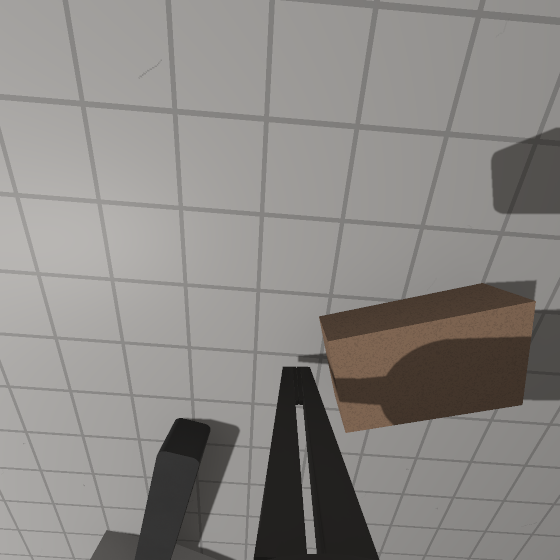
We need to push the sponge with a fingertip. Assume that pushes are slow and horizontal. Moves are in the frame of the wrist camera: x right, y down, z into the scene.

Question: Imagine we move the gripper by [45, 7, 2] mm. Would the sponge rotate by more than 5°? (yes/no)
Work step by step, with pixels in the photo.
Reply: The push goes from [296, 368] to [366, 379].
In the photo, it goes mostly right.
The center of mass is at [414, 357]. Projected to the push's height, it's at [409, 353].
The push's line passes below the center of mass.
Pushing right, below the center of mass, turns it counterclockwise.
Answer: yes
